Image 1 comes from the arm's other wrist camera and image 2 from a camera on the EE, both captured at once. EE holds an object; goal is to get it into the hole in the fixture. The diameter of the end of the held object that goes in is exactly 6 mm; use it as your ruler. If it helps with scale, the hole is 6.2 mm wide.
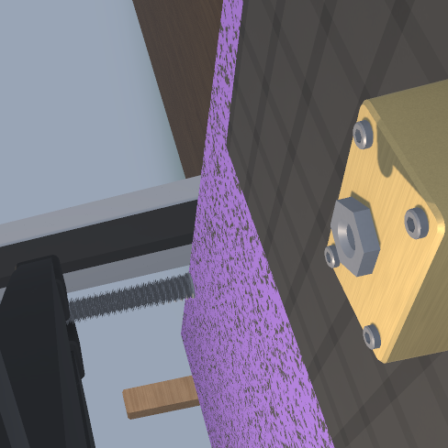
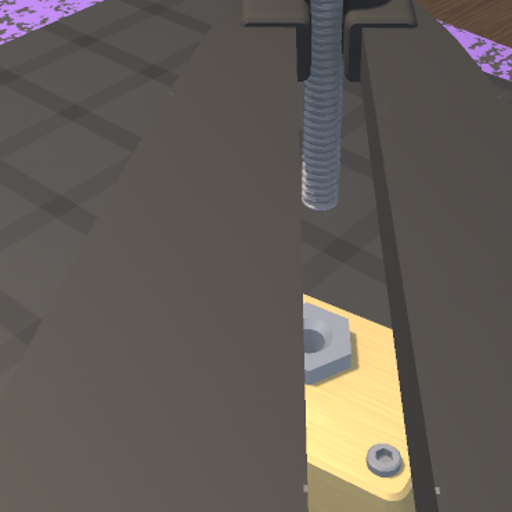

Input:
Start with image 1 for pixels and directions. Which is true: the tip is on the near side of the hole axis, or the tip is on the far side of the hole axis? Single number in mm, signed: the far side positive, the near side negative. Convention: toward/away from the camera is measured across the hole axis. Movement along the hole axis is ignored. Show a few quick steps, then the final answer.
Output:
Image 1: tip at (192, 285), hole at (346, 238)
Image 2: tip at (319, 200), hole at (307, 335)
Let g be the gap along the axis, d the offset away from image 1's camera, and s the offset downward in image 1
s ≈ 2.5 mm
In image 1 it looks 30.7 mm out along the axis: 0.94 g + 0.33 d = 30.7
In image 2 it looks 1.4 mm across the axis (right is positive): -0.47 d - 0.88 s = 1.4
Solving: g = 35.3 mm, d = -7.7 mm
=> -7.7

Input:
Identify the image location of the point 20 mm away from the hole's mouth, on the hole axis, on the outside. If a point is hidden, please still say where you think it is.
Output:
(253, 259)

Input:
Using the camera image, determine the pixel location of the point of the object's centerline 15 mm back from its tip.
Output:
(122, 300)

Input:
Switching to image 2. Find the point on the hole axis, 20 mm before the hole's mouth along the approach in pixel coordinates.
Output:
(310, 245)

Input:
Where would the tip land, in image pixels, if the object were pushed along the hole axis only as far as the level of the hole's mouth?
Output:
(315, 368)

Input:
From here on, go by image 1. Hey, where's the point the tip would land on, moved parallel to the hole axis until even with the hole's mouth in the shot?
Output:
(362, 246)

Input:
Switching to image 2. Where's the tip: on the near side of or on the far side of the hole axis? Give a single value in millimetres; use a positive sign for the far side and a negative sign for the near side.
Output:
-8.0

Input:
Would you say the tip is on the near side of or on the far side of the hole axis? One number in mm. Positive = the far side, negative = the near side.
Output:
-8.0
